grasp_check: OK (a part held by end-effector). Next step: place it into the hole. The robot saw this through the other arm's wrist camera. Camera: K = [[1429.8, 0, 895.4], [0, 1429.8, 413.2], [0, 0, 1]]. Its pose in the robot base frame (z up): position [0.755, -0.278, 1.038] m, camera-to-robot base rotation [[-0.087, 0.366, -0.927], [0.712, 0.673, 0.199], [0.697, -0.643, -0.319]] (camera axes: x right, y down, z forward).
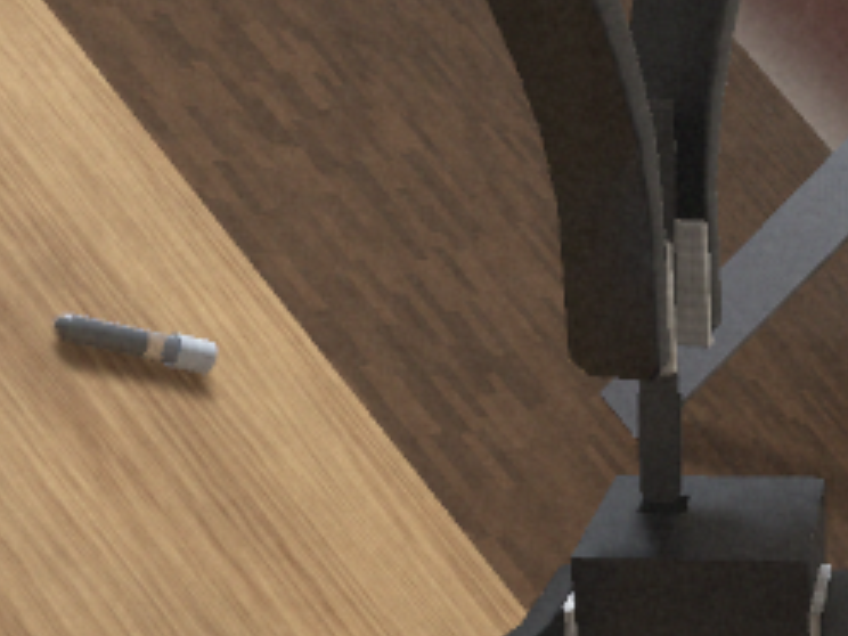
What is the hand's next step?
Roll the part 10.0° clockwise, as seen from its rear end. Then guide it straight in.
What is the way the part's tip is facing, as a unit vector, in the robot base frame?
[0.03, 0.67, -0.74]
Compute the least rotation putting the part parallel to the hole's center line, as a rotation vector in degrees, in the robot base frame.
[2, 0, 0]
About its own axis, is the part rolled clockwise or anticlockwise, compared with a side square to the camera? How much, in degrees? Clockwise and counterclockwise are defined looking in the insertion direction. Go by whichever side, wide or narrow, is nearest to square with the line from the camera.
Unclear from this view: somewhere between 6.0° clockwise and 31.0° anticlockwise. I'd look again from closer, or from another side.
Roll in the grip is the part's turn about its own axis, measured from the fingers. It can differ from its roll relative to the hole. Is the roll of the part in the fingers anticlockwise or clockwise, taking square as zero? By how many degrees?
Unclear from this view: probably between 4.0° anticlockwise and 42.0° anticlockwise. A closer look or another angle would help.
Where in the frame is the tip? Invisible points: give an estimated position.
(661, 497)
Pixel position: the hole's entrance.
(663, 503)
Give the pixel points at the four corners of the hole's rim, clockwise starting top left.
(644, 493), (691, 494), (683, 513), (635, 512)
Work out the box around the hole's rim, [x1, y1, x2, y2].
[635, 493, 691, 513]
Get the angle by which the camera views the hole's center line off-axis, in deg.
66.7°
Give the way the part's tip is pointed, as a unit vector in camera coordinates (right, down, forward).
[-0.04, 0.94, 0.34]
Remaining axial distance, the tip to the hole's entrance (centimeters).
0.07 cm
